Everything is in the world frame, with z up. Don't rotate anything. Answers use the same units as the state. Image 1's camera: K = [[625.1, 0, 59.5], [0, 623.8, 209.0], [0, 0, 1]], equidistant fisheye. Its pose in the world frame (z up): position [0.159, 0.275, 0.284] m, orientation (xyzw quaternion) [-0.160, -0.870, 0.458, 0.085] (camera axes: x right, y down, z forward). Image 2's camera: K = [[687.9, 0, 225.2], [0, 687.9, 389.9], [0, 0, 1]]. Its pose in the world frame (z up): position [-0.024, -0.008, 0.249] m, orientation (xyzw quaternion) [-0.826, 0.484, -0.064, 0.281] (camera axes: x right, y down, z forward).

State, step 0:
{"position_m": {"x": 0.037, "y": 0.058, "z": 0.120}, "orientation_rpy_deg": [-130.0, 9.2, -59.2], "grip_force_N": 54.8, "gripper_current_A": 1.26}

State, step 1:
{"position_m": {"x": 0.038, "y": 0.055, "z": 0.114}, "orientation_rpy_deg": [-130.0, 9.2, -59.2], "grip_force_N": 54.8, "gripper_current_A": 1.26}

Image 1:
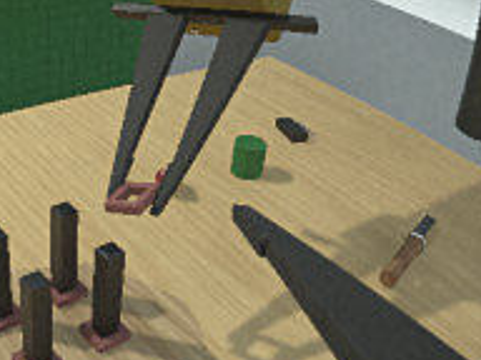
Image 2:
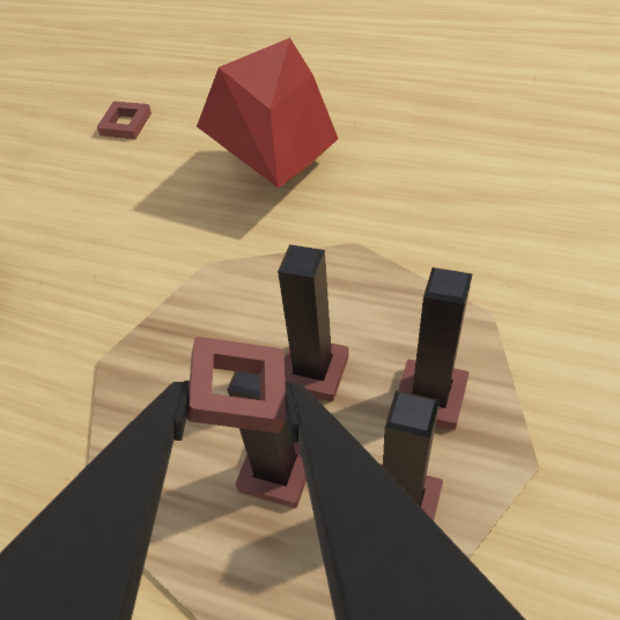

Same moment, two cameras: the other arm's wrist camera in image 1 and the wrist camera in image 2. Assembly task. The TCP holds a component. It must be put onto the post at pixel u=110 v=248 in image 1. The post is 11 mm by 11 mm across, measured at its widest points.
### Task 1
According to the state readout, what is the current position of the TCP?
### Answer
{"x": 0.038, "y": 0.055, "z": 0.114}
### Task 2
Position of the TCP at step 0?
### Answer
{"x": 0.037, "y": 0.058, "z": 0.120}
